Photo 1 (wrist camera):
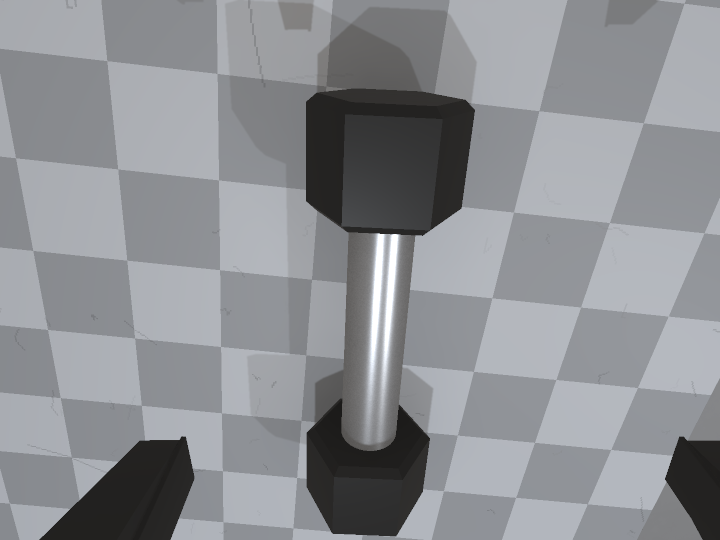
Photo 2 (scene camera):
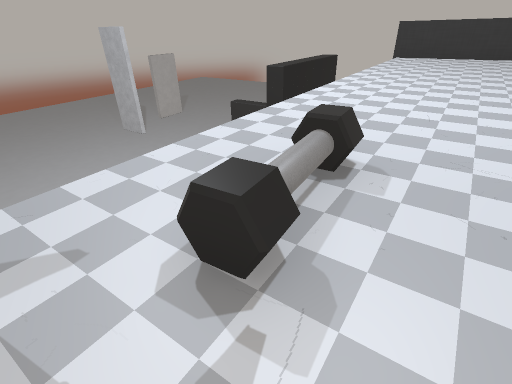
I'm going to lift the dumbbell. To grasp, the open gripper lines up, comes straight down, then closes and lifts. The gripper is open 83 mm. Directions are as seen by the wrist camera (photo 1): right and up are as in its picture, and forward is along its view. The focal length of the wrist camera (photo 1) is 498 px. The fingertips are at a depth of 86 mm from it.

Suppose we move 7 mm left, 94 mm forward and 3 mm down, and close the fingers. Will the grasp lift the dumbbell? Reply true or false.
false
